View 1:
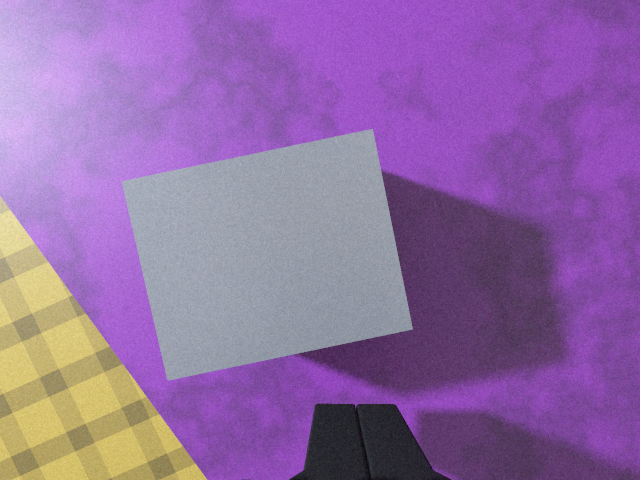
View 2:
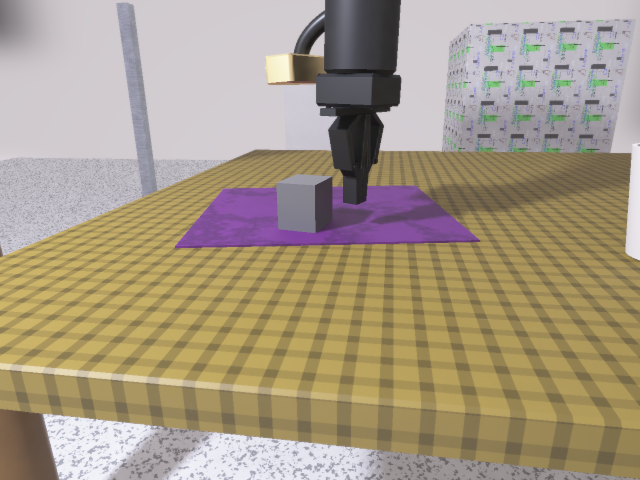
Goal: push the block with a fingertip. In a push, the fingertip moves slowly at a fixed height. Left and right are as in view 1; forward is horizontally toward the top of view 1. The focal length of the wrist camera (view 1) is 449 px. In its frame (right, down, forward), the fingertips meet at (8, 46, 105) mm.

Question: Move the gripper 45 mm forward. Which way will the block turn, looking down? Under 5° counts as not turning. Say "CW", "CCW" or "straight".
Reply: CCW
